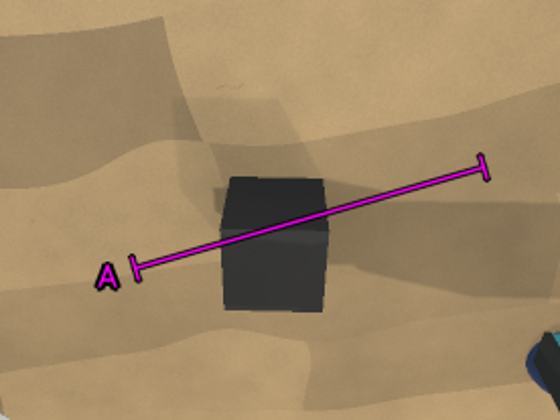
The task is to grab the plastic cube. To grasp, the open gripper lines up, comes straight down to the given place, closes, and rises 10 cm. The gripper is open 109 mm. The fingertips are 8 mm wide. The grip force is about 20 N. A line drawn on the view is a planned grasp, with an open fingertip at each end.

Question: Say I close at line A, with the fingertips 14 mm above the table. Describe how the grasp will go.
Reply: It's held firmly, and lifts cleanly.
